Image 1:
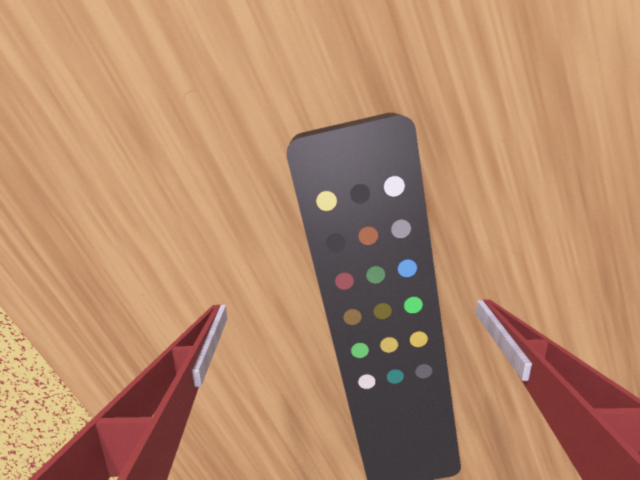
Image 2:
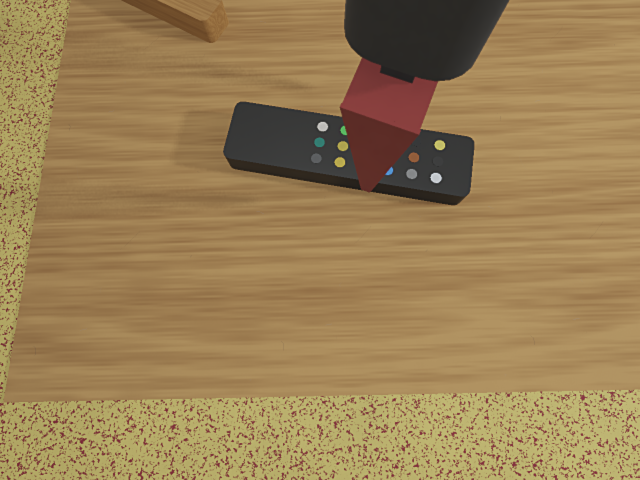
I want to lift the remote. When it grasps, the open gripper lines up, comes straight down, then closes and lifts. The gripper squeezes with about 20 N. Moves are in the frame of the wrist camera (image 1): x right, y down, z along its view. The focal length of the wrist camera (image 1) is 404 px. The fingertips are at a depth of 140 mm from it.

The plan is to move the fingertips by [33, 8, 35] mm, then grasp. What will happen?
It's held firmly, and lifts cleanly.

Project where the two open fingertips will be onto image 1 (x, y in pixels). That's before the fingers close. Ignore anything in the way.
[321, 315] and [520, 312]

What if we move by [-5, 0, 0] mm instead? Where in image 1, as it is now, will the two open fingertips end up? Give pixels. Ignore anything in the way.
[211, 311] and [460, 306]

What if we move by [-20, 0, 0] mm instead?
[169, 311] and [418, 306]

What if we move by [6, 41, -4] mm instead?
[243, 435] and [499, 430]

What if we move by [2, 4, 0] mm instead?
[232, 324] and [481, 319]

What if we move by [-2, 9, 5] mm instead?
[223, 335] and [464, 331]

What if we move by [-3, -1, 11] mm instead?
[224, 303] and [455, 298]

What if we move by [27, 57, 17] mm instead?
[305, 451] and [527, 447]
